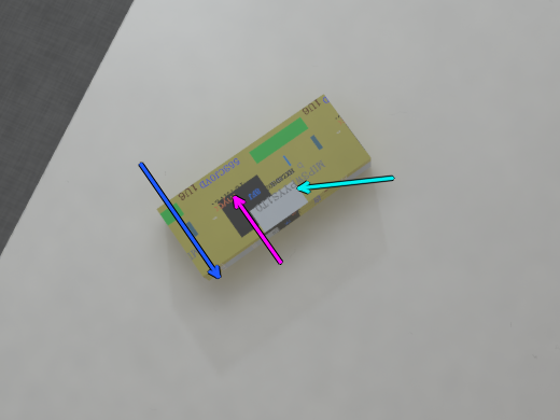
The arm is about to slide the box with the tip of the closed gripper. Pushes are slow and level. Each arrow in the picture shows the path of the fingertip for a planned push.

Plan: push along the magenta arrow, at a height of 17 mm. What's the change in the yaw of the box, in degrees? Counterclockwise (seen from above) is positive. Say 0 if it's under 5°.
-31
